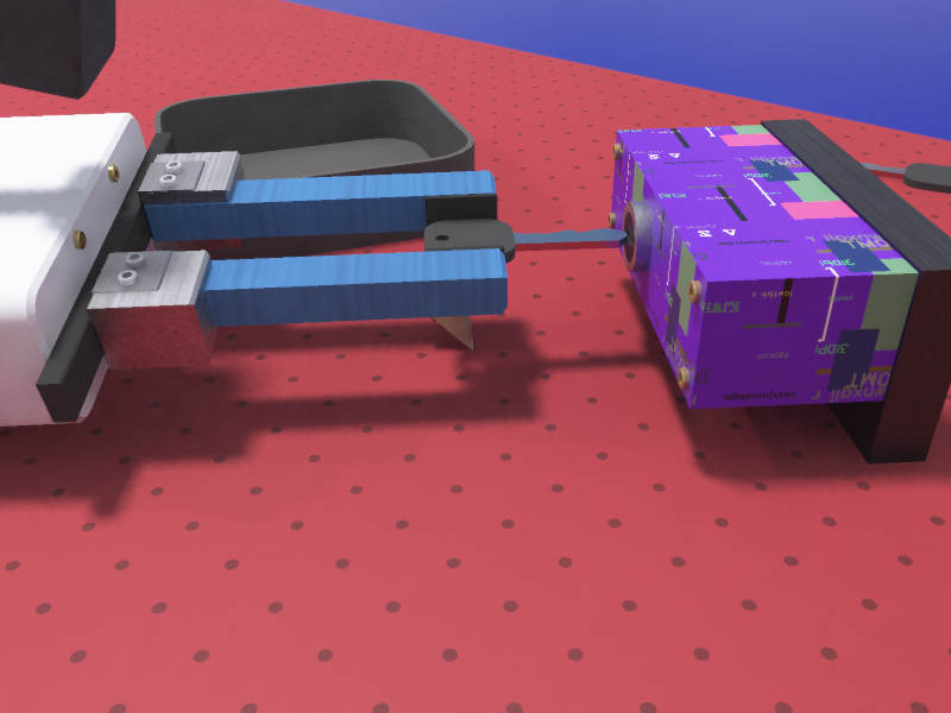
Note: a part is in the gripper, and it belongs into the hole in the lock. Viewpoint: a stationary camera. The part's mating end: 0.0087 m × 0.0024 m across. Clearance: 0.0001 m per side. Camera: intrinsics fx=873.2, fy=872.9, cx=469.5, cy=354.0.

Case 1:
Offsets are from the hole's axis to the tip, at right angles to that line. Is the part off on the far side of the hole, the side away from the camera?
No
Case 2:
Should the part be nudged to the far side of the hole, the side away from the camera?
Yes
